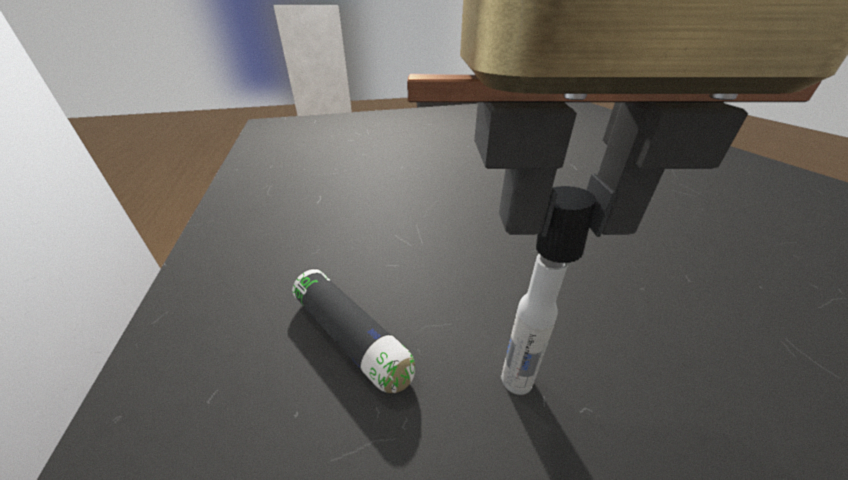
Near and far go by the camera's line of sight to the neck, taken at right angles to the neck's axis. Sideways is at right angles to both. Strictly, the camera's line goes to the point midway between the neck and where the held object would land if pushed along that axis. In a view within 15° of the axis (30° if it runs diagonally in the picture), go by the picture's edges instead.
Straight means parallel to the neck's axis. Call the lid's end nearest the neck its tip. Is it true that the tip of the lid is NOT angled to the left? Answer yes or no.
yes
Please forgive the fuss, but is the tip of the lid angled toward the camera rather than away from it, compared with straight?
No
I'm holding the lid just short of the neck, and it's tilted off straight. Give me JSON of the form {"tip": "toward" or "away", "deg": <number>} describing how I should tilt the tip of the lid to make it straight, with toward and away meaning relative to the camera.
{"tip": "toward", "deg": 3}
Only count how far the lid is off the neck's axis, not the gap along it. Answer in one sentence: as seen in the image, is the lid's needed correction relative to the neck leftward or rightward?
Its needed correction is leftward.
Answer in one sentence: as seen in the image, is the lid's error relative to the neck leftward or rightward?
Its error is rightward.
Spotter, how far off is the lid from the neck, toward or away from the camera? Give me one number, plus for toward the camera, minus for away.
-2.1 mm
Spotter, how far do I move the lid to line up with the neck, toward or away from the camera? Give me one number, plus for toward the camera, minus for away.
+2.1 mm
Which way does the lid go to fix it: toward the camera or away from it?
Toward the camera, 2.1 mm.
